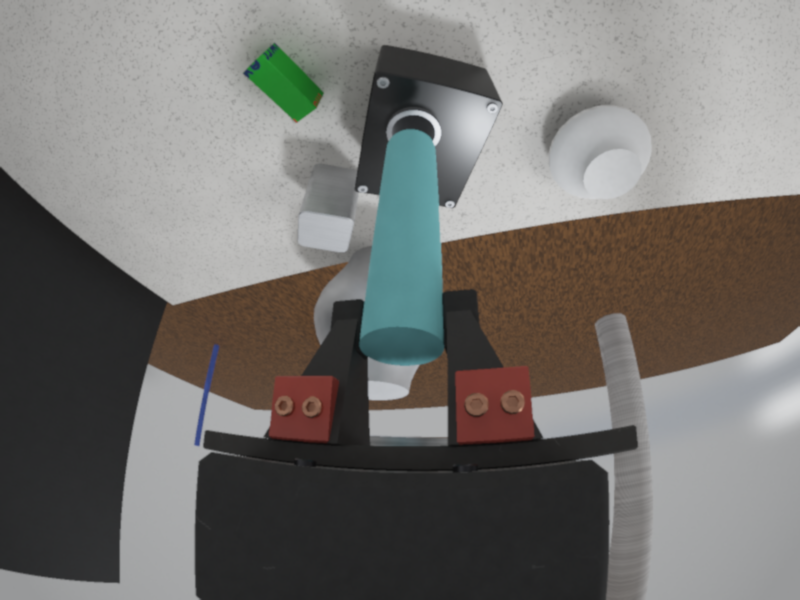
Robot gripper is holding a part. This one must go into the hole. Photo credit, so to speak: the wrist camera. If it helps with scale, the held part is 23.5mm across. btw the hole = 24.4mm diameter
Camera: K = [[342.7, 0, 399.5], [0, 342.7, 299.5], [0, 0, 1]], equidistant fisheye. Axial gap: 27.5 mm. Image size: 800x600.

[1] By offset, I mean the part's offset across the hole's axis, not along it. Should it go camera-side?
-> No.
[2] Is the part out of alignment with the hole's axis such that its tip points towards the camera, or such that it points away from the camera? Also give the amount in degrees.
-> 5° away
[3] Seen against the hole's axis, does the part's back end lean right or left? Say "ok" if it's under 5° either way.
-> ok
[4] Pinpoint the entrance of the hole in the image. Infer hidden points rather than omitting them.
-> [413, 133]
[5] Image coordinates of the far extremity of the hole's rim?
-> [413, 150]
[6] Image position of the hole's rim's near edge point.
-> [413, 114]
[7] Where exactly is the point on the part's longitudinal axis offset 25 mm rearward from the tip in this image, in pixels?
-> [409, 178]
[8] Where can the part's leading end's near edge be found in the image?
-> [411, 129]
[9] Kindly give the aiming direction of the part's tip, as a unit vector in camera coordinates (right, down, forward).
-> [0.05, -0.82, 0.58]
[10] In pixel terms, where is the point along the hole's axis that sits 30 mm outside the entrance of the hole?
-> [413, 164]
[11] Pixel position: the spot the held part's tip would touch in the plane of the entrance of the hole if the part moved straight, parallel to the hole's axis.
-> [411, 122]
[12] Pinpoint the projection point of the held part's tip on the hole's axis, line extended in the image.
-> [413, 161]
